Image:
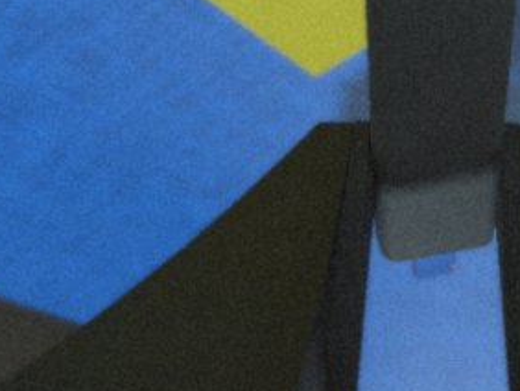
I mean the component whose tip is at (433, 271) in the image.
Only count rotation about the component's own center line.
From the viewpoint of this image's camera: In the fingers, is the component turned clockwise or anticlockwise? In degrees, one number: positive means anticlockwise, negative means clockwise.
14

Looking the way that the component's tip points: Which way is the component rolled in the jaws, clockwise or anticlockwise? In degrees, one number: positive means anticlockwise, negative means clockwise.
14
